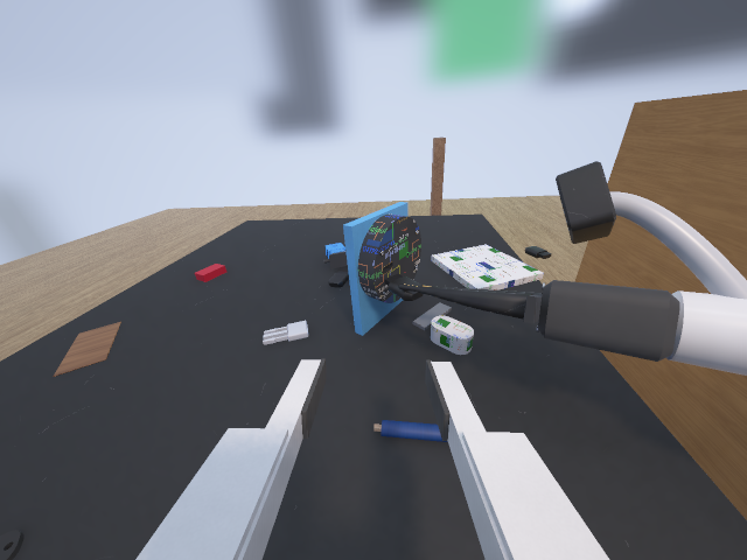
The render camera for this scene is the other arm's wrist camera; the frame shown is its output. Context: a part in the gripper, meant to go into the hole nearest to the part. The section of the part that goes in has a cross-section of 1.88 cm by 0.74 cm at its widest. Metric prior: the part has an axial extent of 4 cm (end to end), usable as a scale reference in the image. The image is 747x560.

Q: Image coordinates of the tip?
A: x=391, y=279

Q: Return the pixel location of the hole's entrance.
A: x=387, y=268

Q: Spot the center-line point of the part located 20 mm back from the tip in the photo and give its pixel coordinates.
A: x=403, y=287

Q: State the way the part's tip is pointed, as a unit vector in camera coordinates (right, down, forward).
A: [-0.58, -0.39, 0.71]

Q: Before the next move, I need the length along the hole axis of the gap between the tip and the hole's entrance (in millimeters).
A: 7

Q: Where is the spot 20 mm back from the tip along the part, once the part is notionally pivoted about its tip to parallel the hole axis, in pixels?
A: x=407, y=284

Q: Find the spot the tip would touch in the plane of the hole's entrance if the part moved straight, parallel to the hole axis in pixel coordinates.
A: x=385, y=277

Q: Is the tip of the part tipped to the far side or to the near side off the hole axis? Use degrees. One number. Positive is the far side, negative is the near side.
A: +14

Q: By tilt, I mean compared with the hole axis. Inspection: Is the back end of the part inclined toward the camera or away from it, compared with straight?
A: The back end is inclined 14° toward the camera.

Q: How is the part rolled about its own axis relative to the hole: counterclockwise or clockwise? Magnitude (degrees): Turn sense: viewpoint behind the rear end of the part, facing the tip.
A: Can't tell exactly from this view: probably between 6 degrees clockwise and 24 degrees counterclockwise. A closer look or another angle would help.

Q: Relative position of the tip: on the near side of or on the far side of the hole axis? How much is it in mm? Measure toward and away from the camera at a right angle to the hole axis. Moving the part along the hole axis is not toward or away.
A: Unclear from this view: probably between 3 mm to the near side and 8 mm to the far side. I'd look again from closer, or from another side.

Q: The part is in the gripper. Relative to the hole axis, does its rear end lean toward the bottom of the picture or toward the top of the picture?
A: down

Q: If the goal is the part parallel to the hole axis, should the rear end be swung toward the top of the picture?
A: yes
